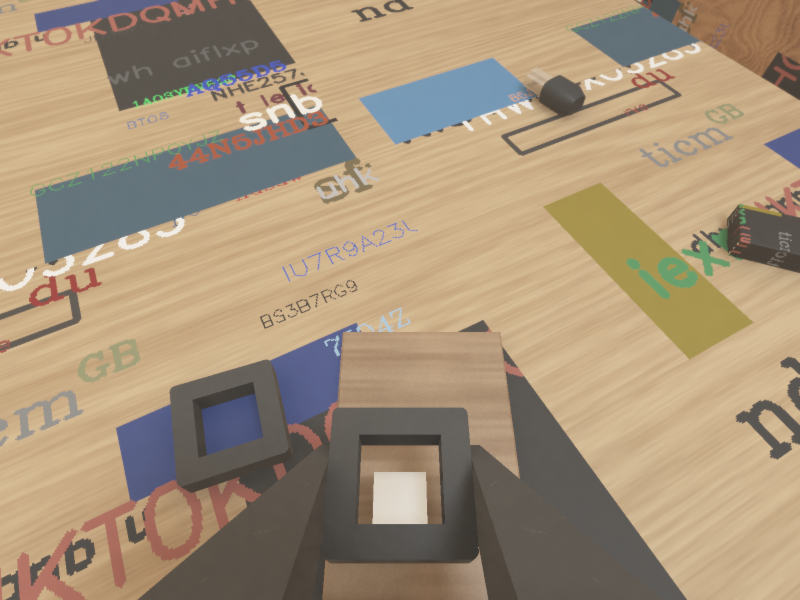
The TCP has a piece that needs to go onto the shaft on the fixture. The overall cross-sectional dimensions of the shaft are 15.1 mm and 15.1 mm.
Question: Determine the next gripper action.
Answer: It's lined up and straight, so push it straight on.
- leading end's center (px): (400, 485)
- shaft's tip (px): (400, 499)
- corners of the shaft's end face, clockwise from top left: (374, 471), (425, 471), (427, 528), (372, 528)
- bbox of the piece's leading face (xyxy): [325, 419, 474, 563]
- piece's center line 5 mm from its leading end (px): (400, 481)
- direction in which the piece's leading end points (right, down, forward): [0.00, 0.56, 0.83]
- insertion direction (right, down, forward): [0.00, 0.56, 0.83]
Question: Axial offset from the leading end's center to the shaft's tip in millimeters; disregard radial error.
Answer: Can't tell exactly from nearly end-on: about 6 to 21 mm. A side view would settle it.
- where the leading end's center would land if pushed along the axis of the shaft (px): (400, 493)
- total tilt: 0 degrees
